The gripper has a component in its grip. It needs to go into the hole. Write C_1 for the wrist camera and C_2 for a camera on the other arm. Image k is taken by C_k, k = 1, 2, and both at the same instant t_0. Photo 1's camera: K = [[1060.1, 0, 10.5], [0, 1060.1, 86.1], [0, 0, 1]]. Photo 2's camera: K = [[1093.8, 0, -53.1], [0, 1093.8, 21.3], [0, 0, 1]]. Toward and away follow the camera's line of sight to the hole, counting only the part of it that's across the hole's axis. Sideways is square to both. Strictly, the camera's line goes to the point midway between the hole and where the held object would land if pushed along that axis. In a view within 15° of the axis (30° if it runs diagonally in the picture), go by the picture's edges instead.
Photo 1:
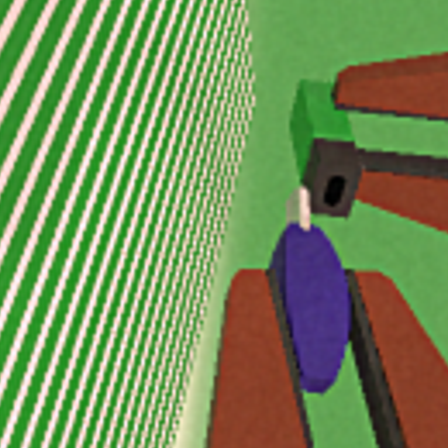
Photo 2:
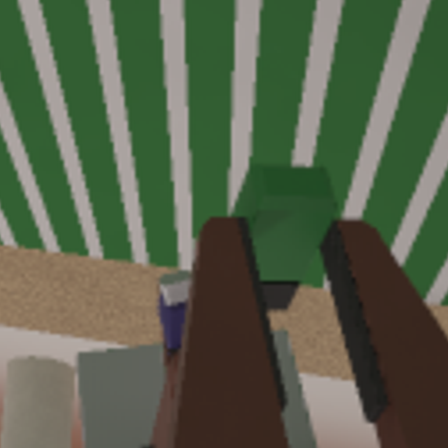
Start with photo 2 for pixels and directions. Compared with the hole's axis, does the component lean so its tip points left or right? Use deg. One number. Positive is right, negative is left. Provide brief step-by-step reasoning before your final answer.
Tip at (174, 277)
10 mm back along its center line: (185, 312)
If it were straight, that would be at (163, 311)
The difference has a component of 20.8 px right
At about 6.95 px/mm, that's 20.8 / 6.95 = 3.0 mm
Its rear end leans asin(3.0 / 10) = 17° that way, so its tip points left
Final answer: -17
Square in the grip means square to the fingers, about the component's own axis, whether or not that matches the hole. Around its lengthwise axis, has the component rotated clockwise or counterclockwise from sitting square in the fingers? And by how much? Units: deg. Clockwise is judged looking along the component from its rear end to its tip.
6° clockwise
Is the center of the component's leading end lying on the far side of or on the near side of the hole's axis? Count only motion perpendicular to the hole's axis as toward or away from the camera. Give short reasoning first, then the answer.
Photo 2: tip at (174, 277), hole at (248, 288)
Photo 1: tip at (296, 197), hole at (334, 190)
Let g be the gap along the axis, d the offset away from photo 2's camera, and s the offset to the right in photo 2
s ≈ -9.5 mm
In photo 2 it looks 3.2 mm out along the axis: 0.55 g - 0.83 d - 0.05 s = 3.2
In photo 1 it looks -4.9 mm across the axis (right is positive): -1.0 d + 0.07 s = -4.9
Solving: g = 11.3 mm, d = 4.2 mm
Final answer: far side
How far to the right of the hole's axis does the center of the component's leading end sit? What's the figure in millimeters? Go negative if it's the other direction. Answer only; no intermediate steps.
-9.5
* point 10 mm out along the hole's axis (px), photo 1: (345, 235)
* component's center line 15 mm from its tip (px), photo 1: (305, 298)
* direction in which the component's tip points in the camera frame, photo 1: [0.09, -0.77, 0.63]
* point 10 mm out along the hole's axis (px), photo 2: (232, 325)
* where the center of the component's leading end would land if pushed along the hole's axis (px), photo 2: (189, 234)
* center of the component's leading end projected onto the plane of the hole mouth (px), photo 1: (286, 147)
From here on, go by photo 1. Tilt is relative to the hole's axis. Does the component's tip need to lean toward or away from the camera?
It needs to lean away from the camera.
